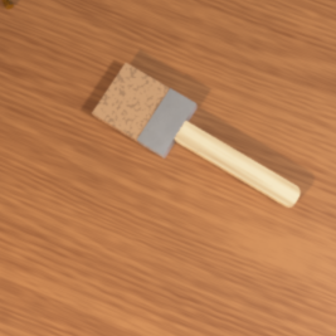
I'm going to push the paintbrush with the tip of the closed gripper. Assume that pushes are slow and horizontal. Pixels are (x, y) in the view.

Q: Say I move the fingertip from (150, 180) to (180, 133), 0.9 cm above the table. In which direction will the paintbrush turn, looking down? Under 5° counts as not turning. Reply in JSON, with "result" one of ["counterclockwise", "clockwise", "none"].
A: {"result": "none"}
